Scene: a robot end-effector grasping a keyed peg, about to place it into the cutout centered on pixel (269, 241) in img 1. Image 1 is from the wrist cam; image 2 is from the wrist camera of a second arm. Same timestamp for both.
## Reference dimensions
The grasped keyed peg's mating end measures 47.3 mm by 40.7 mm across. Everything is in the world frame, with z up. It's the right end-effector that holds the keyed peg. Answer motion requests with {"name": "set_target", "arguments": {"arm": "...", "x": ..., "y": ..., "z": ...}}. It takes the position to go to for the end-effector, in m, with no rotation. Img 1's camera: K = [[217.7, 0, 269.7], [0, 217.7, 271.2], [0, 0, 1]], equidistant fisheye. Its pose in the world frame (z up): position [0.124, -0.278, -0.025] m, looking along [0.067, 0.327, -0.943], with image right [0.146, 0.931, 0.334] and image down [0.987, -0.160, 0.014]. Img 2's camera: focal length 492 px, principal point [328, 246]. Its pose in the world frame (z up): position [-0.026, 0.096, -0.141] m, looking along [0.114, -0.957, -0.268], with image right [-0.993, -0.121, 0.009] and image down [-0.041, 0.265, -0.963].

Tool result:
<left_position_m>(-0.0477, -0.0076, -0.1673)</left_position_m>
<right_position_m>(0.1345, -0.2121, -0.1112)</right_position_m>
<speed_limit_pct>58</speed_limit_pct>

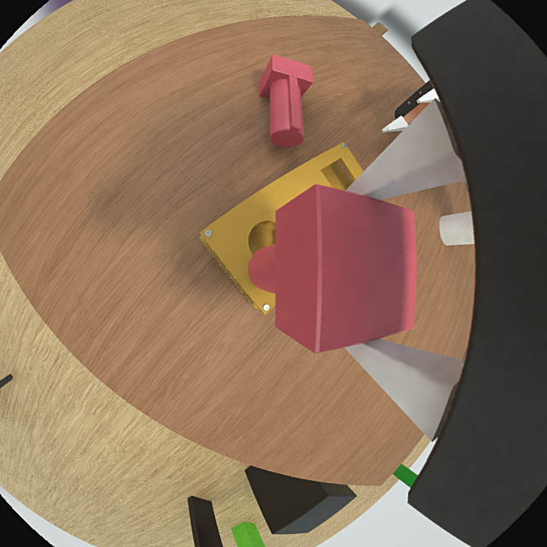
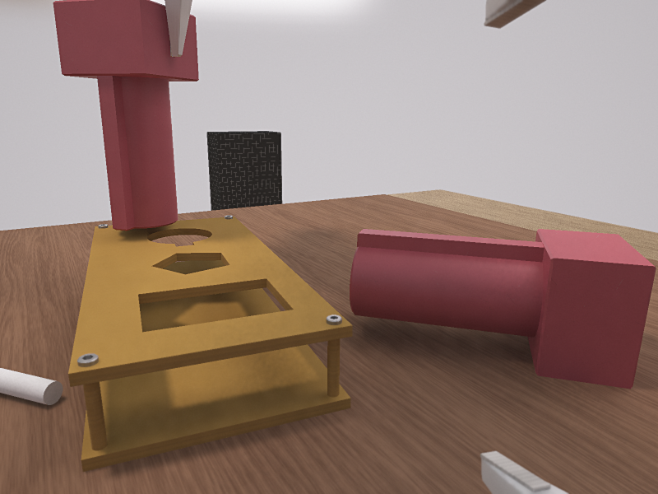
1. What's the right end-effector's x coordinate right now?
0.1345
